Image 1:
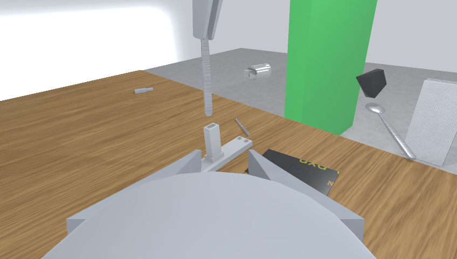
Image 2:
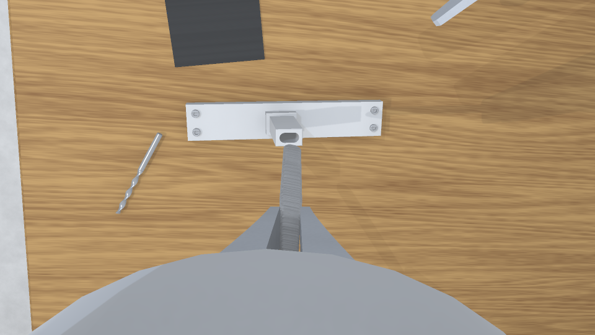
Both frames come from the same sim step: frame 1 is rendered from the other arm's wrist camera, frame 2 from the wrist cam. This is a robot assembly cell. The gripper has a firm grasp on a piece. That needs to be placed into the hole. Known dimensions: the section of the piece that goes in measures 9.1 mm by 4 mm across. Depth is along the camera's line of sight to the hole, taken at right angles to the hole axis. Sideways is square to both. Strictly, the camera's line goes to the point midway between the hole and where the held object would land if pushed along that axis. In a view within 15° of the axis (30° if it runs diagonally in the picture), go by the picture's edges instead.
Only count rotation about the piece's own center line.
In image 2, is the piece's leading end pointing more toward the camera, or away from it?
away
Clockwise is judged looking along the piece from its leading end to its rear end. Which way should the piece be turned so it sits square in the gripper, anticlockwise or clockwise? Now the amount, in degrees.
clockwise, 12°
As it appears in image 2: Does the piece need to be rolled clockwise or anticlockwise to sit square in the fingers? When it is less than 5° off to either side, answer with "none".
anticlockwise
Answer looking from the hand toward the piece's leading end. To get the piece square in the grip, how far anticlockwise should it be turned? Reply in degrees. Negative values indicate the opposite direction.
+12
